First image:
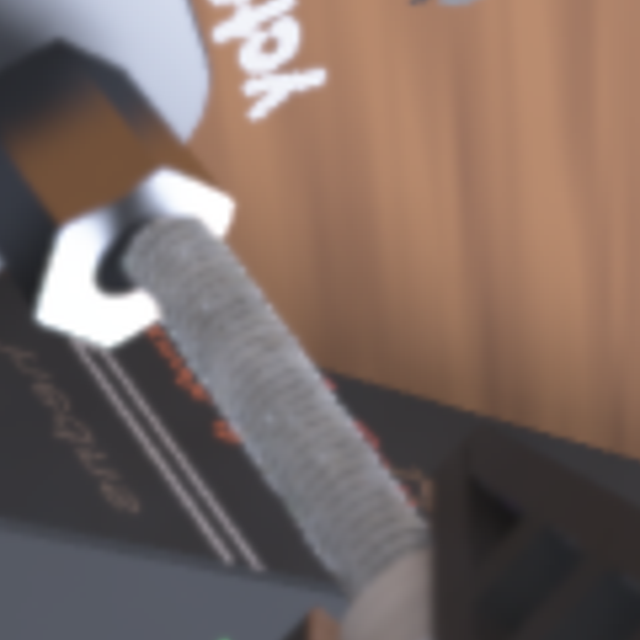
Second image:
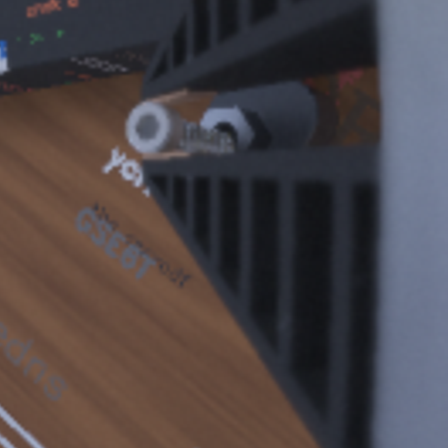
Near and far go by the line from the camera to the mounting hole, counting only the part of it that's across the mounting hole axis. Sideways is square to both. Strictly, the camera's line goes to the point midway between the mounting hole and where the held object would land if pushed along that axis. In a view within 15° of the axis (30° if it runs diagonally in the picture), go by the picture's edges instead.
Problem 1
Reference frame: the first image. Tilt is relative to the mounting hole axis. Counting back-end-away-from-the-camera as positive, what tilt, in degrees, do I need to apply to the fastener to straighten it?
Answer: -4 degrees
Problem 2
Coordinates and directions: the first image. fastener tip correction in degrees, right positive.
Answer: -2
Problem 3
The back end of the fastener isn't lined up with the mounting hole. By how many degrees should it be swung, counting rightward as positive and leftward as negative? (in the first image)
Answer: +2°
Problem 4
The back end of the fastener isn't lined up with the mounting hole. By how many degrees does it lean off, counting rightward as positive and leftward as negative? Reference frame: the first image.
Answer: -2°
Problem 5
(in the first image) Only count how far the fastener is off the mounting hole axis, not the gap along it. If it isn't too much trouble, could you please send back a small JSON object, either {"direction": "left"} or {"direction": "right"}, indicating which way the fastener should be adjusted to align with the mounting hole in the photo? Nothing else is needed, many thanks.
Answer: {"direction": "left"}
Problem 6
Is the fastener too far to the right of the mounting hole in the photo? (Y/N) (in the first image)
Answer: Y
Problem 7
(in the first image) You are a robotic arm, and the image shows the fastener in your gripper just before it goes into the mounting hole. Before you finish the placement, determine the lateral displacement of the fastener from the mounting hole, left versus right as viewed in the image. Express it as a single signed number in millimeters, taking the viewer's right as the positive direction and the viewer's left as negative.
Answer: +2.1 mm
